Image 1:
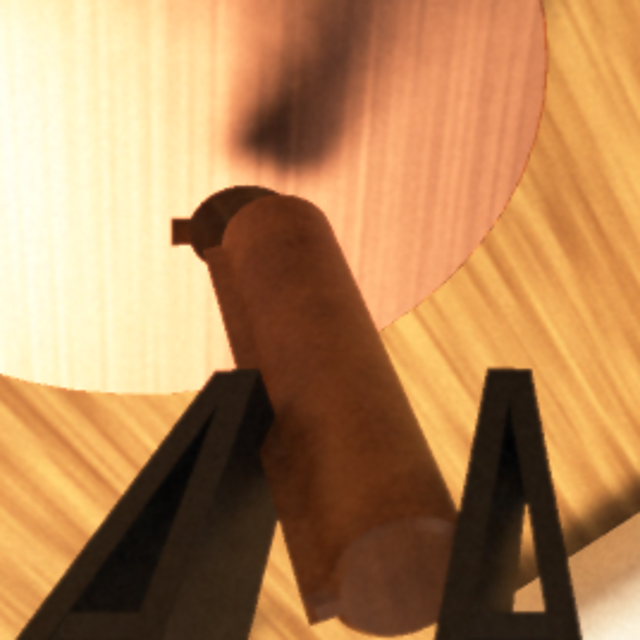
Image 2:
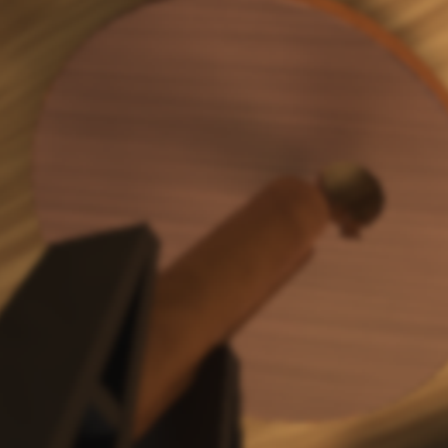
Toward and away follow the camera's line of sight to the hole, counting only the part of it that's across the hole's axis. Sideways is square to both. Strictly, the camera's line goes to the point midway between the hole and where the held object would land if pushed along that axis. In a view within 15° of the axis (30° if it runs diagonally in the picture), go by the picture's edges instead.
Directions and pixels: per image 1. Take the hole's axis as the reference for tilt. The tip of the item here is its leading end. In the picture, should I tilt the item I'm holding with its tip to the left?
No
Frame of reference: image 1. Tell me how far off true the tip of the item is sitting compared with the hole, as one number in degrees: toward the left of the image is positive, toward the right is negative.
4°
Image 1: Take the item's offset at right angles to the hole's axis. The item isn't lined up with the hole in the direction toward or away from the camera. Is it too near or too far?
Too near
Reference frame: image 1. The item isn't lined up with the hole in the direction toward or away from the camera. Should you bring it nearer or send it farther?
Farther
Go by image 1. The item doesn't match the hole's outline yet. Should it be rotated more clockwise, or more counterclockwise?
It should be rotated more clockwise.
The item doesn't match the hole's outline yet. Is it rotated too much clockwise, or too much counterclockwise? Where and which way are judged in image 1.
It's rotated too much counterclockwise.
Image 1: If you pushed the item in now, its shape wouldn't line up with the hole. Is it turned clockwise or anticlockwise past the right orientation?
It's turned anticlockwise past it.
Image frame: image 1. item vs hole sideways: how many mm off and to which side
3 mm, right
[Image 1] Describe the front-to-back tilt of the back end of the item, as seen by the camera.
Leaning toward the camera
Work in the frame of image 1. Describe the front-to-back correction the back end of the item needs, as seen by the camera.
Leaning away from the camera
